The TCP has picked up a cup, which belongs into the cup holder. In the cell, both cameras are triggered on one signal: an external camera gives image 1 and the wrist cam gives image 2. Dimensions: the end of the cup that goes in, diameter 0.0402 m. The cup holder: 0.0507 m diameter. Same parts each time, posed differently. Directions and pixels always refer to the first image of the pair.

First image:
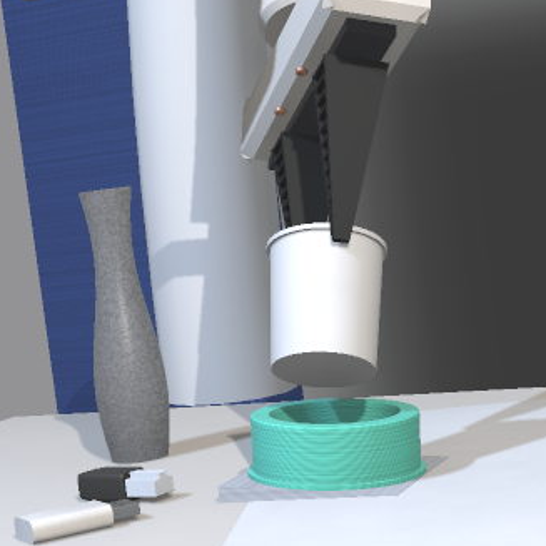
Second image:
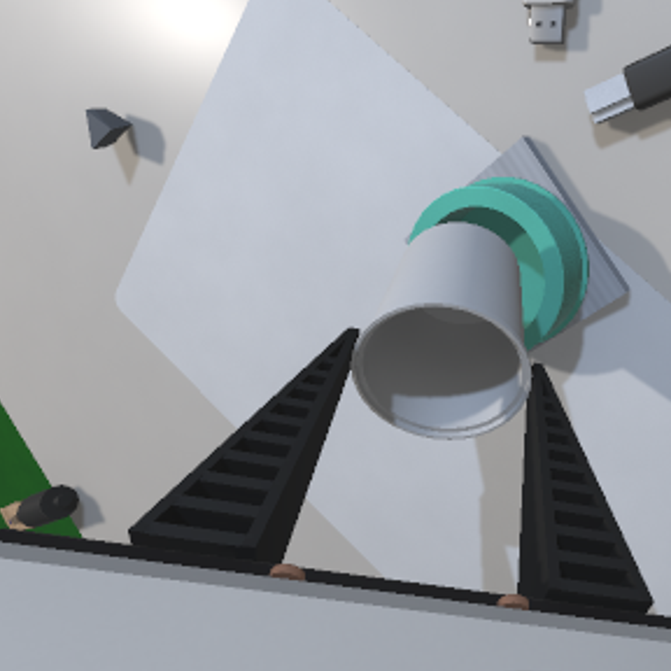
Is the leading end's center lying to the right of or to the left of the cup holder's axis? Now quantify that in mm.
Left, 3.7 mm
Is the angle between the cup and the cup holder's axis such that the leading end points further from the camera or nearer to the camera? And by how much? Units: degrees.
Nearer, 29 degrees
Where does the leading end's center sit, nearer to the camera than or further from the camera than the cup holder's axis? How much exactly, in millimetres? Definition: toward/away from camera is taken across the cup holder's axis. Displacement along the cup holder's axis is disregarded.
Nearer, 0.8 mm
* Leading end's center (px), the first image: x=323, y=370
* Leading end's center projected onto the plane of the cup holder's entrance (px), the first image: x=324, y=412

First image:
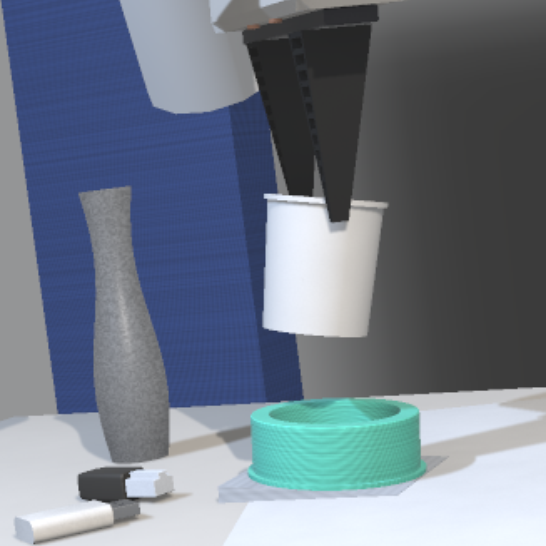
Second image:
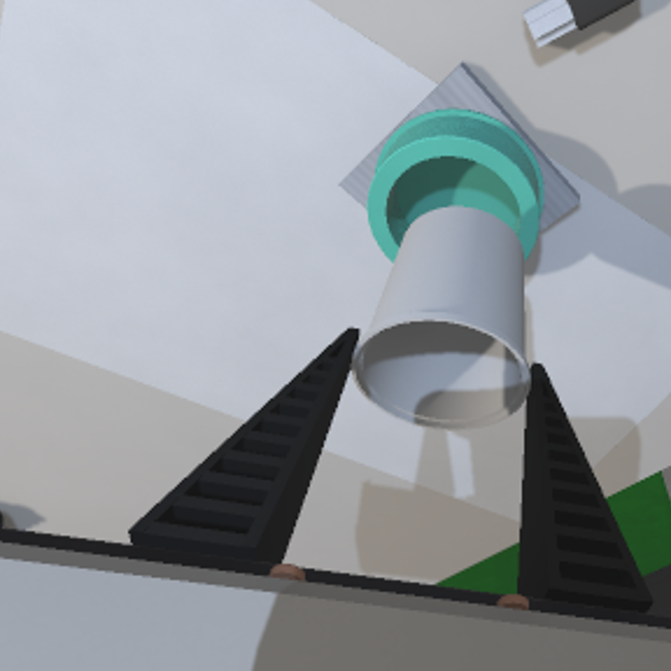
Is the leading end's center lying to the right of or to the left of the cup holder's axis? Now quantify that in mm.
Left, 6.3 mm
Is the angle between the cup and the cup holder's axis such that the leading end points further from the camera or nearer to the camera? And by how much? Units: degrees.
Nearer, 2 degrees
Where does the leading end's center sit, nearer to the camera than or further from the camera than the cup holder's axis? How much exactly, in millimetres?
Further, 4.4 mm
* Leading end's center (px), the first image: x=314, y=330
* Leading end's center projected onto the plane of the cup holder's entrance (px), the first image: x=318, y=410
